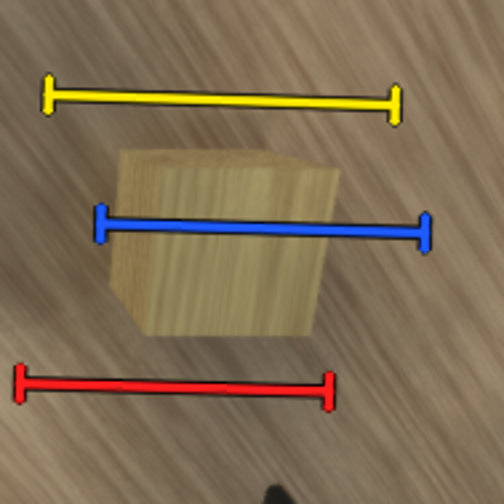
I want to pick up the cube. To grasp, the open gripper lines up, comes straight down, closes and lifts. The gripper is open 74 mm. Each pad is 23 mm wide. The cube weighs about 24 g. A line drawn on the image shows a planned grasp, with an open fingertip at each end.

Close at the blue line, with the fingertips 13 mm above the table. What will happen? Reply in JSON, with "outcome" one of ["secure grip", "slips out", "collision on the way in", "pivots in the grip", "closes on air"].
{"outcome": "secure grip"}
